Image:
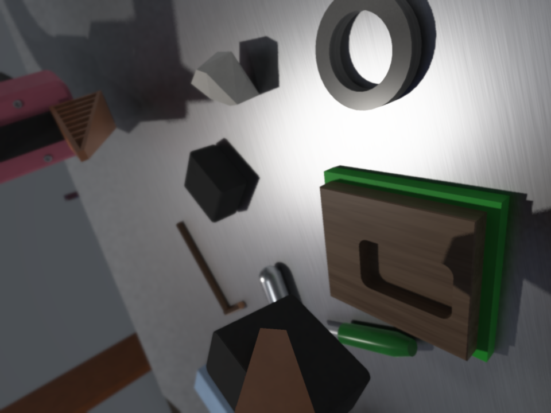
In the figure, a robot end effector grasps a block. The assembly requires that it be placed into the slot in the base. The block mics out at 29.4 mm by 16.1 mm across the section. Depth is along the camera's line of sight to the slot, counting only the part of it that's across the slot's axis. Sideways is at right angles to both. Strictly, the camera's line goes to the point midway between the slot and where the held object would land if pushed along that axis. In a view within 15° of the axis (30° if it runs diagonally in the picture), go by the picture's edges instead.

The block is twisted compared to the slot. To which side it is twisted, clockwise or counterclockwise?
Clockwise
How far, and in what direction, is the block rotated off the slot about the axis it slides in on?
22 degrees clockwise
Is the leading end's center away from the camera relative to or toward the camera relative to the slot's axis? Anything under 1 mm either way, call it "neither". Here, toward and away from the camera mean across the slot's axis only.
away
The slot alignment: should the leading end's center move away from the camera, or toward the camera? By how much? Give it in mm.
toward, 1.7 mm
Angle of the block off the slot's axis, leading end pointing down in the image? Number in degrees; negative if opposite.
5
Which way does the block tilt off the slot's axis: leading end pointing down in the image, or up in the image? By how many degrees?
down, 5°
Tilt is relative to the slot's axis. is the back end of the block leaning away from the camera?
no
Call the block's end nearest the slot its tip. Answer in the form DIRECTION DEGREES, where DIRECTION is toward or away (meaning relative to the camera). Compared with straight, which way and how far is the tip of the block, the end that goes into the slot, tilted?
away 7
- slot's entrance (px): (401, 277)
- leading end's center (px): (319, 349)
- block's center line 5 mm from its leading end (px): (306, 357)
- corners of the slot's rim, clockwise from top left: (358, 237), (453, 267), (451, 322), (361, 284)
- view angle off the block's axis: 53°
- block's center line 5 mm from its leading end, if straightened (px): (306, 360)
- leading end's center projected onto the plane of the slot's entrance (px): (399, 280)
